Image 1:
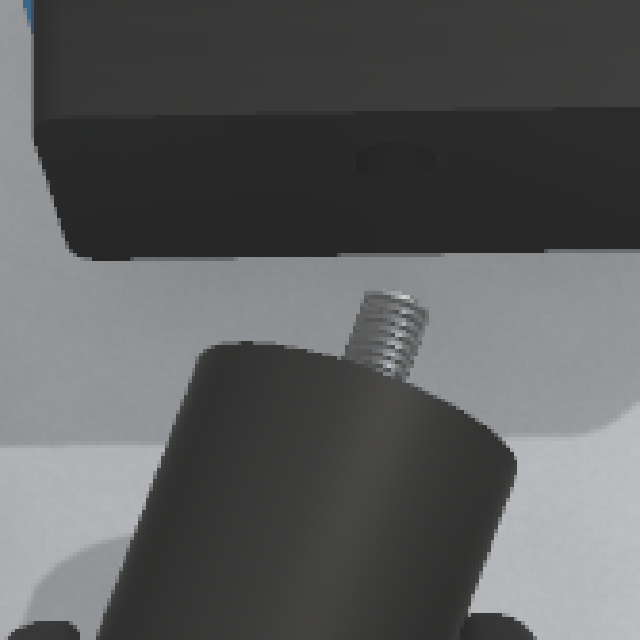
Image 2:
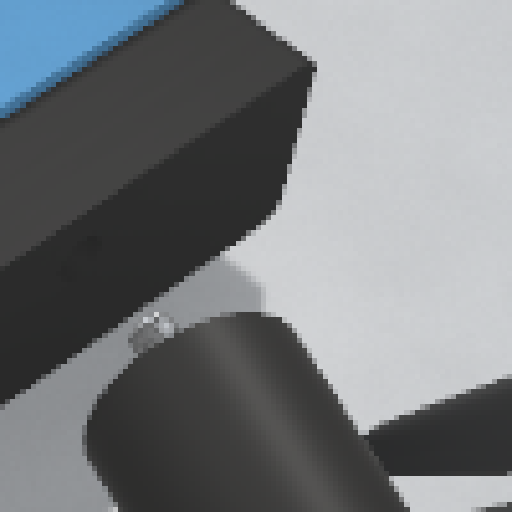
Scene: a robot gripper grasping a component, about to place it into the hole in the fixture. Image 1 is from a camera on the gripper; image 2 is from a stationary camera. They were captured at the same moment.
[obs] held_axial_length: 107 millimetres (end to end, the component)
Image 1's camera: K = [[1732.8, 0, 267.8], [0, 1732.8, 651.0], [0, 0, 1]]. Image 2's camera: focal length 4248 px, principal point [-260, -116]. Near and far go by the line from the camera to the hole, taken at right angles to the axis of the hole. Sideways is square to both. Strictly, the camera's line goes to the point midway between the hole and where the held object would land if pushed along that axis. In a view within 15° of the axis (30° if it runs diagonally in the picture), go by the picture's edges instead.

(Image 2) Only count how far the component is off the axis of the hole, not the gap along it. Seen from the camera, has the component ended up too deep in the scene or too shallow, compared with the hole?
Too deep
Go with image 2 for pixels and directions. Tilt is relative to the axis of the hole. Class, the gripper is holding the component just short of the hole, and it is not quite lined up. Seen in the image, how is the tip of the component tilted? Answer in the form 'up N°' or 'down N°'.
up 16°
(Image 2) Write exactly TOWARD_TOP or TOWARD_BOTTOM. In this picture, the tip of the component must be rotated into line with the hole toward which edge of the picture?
TOWARD_BOTTOM
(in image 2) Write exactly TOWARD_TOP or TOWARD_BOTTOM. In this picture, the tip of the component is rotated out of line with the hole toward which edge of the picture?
TOWARD_TOP
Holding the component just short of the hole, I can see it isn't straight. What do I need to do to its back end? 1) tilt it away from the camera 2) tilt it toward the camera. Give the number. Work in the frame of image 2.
1
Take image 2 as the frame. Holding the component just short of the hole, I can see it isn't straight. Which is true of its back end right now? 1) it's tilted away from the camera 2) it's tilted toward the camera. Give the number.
2
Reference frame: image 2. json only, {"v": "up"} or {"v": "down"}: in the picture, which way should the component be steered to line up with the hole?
{"v": "up"}
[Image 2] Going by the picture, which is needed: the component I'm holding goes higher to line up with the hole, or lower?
higher
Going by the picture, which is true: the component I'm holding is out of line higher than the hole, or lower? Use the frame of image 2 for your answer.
lower
